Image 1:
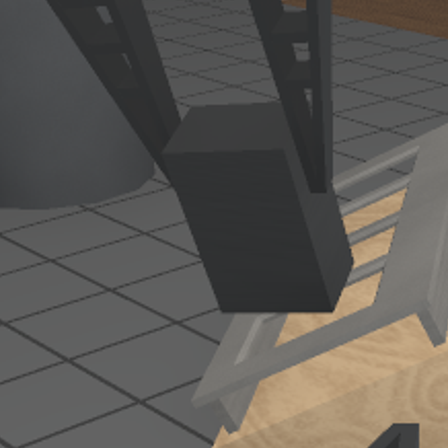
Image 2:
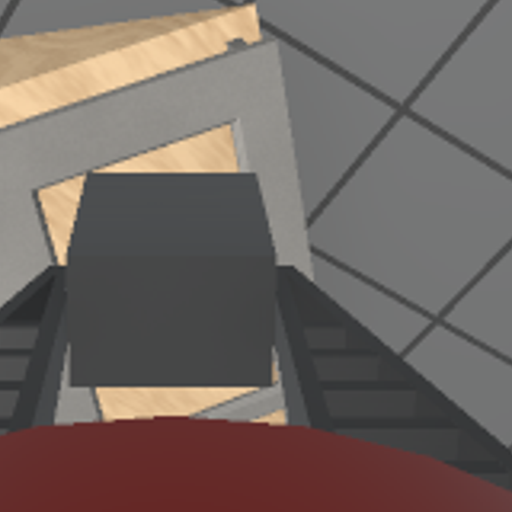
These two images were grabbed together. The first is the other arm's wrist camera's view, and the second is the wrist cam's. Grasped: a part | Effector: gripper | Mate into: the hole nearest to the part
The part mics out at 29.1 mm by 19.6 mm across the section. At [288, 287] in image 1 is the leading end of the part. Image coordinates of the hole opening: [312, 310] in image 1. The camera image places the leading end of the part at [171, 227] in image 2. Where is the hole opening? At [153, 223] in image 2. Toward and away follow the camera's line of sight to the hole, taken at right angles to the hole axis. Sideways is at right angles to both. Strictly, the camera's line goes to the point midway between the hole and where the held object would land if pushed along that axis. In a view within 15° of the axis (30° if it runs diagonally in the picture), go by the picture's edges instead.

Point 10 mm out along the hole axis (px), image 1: [292, 276]
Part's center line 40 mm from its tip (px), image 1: [242, 147]
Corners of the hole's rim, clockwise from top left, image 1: [259, 317], [382, 262], [369, 303], [238, 361]
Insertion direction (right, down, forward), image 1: [0.44, 0.80, 0.41]
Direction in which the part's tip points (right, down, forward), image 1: [0.17, 0.71, 0.69]
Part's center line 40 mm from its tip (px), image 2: [171, 309]
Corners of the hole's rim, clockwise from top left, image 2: [39, 193], [234, 125], [257, 250], [75, 317]
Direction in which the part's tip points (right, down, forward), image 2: [0.00, -0.33, 0.94]
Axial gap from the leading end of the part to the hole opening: 9 mm
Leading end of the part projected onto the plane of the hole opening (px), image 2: [154, 205]
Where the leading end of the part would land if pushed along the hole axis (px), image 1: [306, 318]

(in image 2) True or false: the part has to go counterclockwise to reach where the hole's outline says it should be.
True.

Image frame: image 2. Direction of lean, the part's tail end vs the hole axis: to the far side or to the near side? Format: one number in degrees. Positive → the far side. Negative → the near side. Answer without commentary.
-20

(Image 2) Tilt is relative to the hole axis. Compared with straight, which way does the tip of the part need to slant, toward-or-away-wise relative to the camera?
Toward the camera

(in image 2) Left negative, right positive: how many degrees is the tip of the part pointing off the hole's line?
10°

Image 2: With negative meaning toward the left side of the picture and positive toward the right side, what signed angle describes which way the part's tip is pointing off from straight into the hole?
+10°

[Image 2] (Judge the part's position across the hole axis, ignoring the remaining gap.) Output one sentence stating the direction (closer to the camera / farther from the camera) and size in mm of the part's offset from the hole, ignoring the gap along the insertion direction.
The part is 3 mm closer to the camera.

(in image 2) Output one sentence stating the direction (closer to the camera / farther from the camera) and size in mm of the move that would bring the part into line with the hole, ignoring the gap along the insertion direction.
Move it 3 mm farther from the camera.
